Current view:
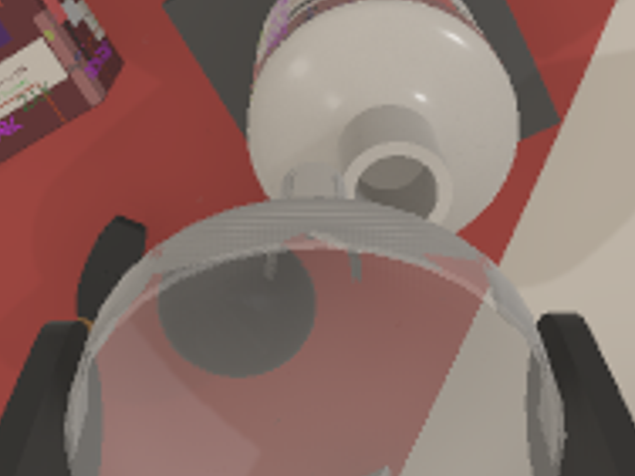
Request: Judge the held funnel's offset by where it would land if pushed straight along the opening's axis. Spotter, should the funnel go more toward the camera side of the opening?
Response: No

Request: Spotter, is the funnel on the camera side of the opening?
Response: Yes

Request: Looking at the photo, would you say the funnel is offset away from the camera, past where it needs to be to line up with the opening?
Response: No

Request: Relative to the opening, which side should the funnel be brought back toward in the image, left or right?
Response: Right

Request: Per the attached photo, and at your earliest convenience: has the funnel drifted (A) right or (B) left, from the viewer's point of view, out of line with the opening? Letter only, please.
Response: B

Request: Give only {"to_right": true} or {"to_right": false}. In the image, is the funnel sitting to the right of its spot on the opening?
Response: {"to_right": false}
